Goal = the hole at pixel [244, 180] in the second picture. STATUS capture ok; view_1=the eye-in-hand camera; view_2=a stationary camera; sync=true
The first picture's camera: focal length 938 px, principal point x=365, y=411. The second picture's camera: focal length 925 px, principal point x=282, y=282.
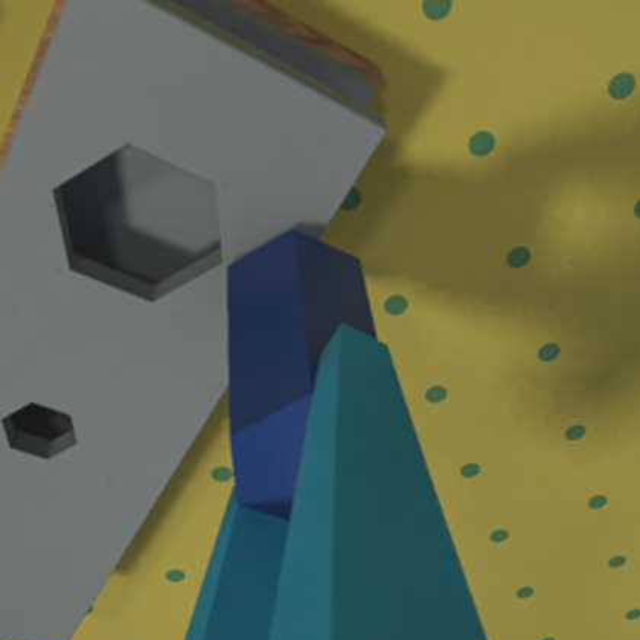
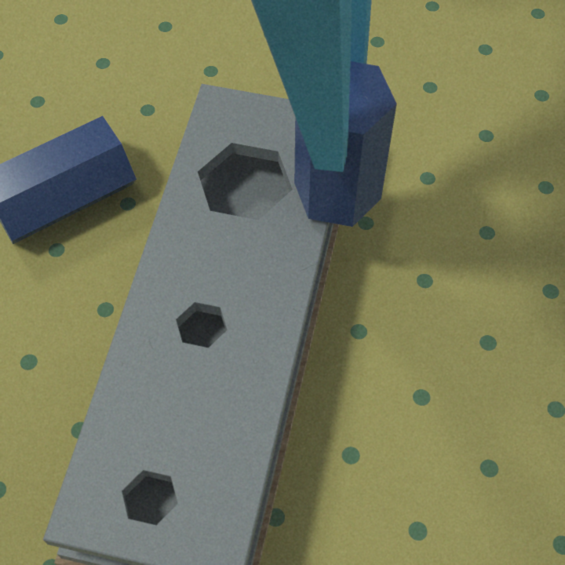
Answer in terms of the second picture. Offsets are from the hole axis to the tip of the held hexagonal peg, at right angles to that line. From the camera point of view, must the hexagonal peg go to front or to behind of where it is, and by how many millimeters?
To behind, 5.9 mm
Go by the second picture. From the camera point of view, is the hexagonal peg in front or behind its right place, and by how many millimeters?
In front, 5.9 mm
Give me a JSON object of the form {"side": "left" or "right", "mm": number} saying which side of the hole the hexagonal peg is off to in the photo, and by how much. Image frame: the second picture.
{"side": "right", "mm": 32.8}
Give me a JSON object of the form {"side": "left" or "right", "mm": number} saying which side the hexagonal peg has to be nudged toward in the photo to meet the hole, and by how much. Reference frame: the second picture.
{"side": "left", "mm": 32.8}
